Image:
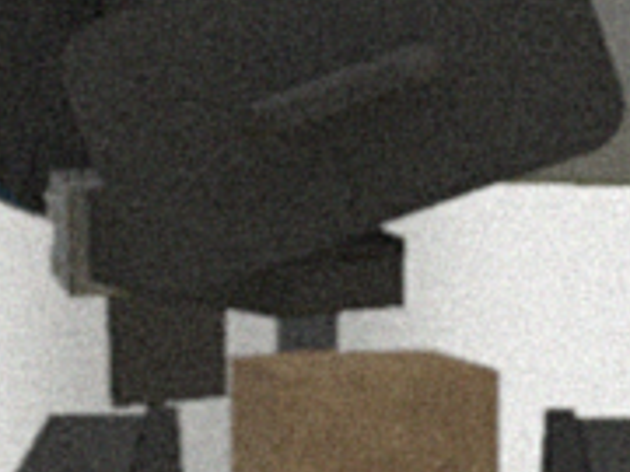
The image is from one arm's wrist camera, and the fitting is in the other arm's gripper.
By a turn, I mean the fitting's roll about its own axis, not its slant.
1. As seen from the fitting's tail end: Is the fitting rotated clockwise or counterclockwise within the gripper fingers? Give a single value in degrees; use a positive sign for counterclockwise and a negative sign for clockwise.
-19.4
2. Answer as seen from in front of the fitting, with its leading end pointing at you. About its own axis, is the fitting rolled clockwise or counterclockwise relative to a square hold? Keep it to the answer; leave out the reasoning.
Counterclockwise
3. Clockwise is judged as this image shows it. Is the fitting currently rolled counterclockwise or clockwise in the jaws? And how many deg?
Counterclockwise, 19.4 degrees
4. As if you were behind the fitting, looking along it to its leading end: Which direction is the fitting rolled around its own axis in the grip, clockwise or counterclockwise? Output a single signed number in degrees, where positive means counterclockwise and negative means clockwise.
-19.4
